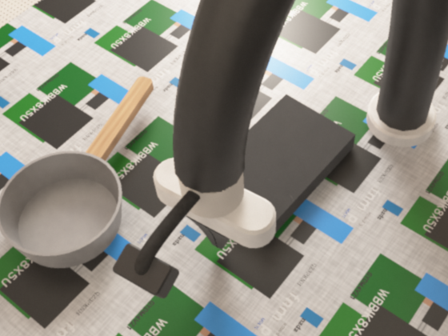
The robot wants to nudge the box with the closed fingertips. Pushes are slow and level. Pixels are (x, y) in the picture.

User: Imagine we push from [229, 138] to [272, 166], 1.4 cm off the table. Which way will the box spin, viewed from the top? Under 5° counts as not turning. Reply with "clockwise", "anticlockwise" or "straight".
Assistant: anticlockwise
